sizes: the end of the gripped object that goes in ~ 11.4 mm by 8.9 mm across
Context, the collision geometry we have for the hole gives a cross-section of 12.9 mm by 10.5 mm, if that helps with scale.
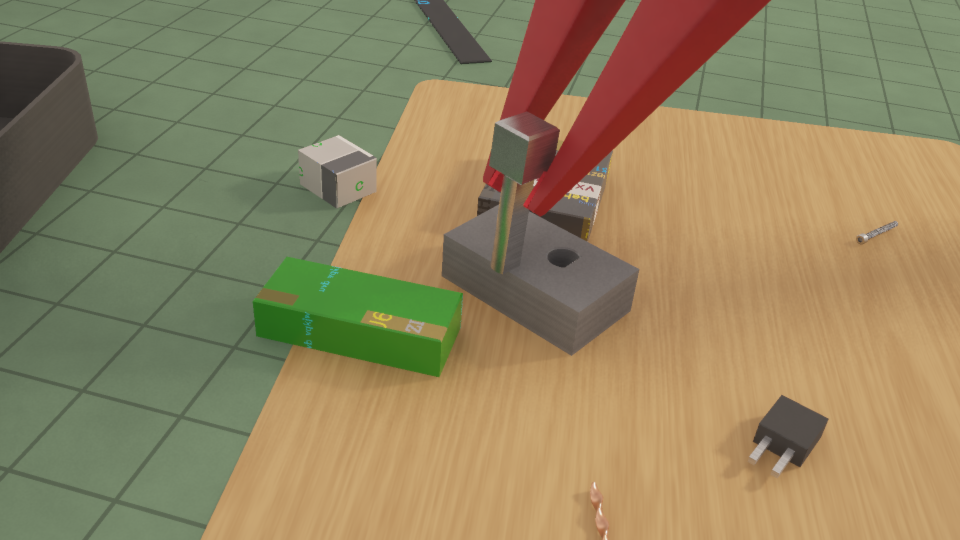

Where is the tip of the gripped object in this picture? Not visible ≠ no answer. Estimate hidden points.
(505, 266)
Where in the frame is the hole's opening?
(564, 257)
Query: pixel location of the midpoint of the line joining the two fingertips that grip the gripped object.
(511, 198)
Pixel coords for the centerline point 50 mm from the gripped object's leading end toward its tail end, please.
(523, 148)
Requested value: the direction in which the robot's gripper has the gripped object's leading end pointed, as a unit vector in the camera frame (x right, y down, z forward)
[-0.11, 0.81, 0.57]
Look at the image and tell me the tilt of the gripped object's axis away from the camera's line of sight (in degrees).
56°
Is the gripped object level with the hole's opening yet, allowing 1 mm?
Yes
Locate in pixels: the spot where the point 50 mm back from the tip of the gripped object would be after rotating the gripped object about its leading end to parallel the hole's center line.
(517, 149)
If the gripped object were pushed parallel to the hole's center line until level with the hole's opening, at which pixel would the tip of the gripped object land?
(505, 267)
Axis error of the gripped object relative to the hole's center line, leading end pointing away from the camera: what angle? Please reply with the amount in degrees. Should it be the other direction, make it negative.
-1
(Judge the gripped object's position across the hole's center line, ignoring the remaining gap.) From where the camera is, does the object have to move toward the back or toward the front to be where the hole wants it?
back
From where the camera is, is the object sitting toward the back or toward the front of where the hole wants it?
front
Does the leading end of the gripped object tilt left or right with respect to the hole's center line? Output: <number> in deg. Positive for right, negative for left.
-3
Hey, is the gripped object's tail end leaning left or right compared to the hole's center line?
Right
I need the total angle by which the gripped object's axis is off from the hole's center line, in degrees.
3°
